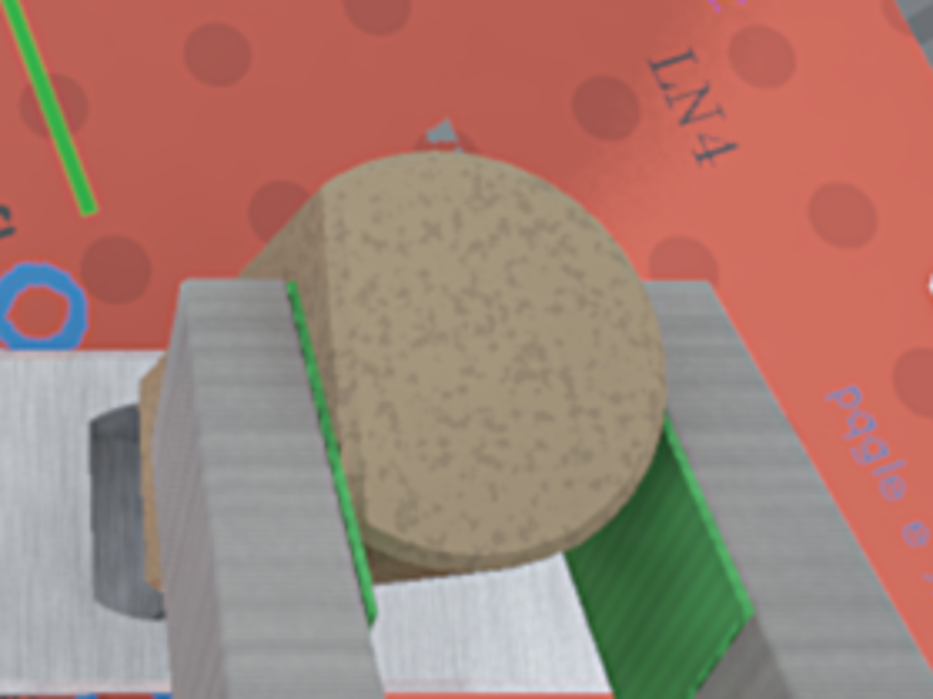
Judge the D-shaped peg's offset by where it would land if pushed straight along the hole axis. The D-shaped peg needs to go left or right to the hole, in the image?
Left
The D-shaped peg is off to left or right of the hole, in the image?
Right
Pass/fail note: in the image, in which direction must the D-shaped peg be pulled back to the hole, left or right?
Left
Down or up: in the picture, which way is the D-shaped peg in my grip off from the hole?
up
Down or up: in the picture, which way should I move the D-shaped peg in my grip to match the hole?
down
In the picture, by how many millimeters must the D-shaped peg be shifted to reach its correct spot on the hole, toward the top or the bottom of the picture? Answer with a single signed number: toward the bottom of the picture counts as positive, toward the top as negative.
+1.0 mm
